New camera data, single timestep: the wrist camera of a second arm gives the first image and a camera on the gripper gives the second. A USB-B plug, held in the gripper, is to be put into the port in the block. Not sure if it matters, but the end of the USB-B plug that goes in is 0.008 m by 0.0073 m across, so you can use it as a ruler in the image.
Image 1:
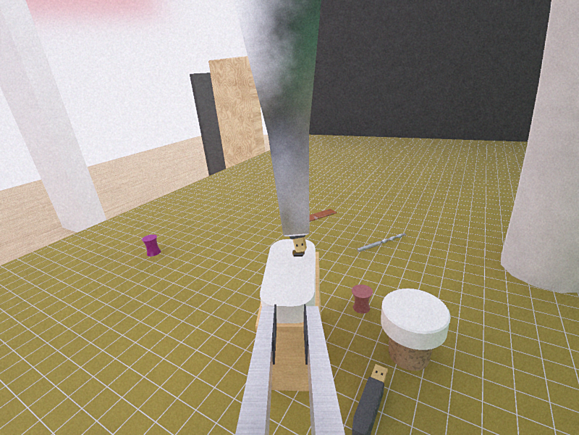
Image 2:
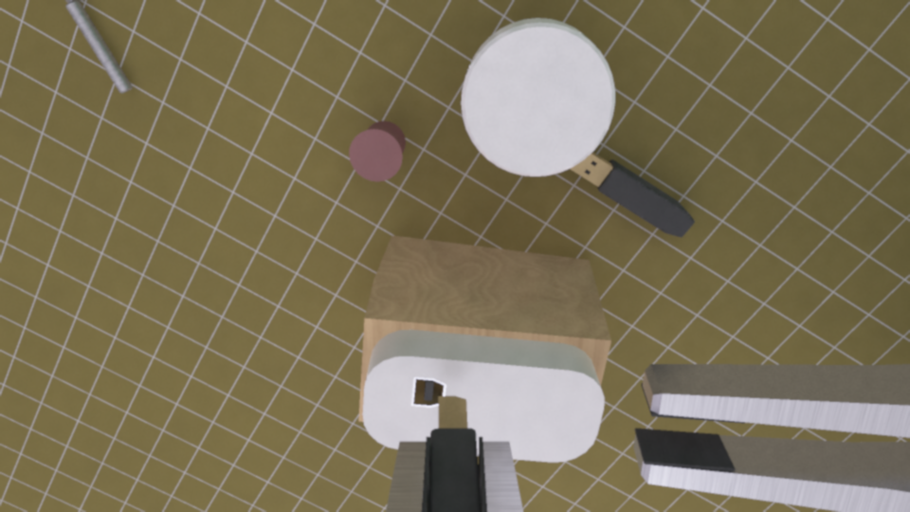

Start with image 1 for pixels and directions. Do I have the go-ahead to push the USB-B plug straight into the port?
Not yet. Swing the USB-B plug's tail end 7° right, pivoting on its tip. Twist it 6° clockwise, as seen from its tail end. Move the USB-B plug 2 mm left and 7 mm to the far side. Then slide it straight in.
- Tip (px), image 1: x=300, y=248
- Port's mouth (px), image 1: x=298, y=253
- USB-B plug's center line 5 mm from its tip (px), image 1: x=299, y=242
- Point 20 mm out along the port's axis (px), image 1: x=296, y=228
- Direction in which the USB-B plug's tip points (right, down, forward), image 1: [0.20, 0.84, 0.51]
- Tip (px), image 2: x=452, y=406
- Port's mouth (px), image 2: x=428, y=392
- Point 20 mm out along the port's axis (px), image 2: x=426, y=441
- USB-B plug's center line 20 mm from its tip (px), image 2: x=453, y=467
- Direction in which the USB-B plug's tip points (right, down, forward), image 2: [-0.02, -0.53, 0.85]
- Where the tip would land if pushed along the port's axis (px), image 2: x=452, y=387
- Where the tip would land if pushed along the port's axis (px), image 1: x=301, y=258
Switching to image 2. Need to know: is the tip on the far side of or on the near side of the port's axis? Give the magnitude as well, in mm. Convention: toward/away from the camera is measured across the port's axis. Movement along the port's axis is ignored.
2 mm to the near side
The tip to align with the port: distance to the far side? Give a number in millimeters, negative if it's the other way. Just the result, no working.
+2
